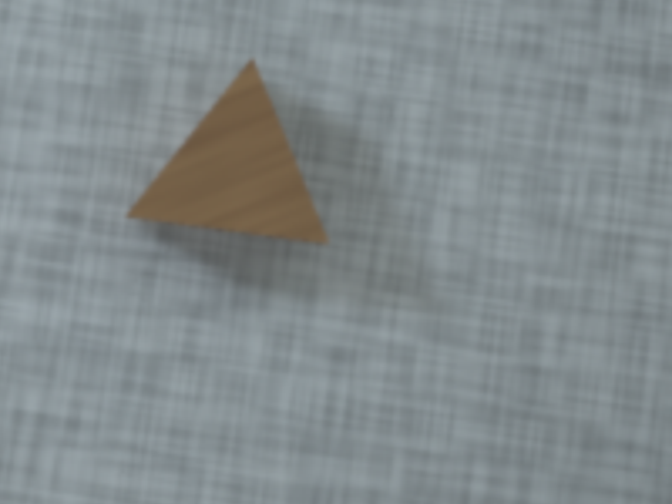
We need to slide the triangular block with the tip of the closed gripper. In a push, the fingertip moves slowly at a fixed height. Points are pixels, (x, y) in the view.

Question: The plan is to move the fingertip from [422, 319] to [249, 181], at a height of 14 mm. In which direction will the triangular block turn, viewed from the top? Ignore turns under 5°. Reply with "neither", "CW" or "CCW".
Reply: neither
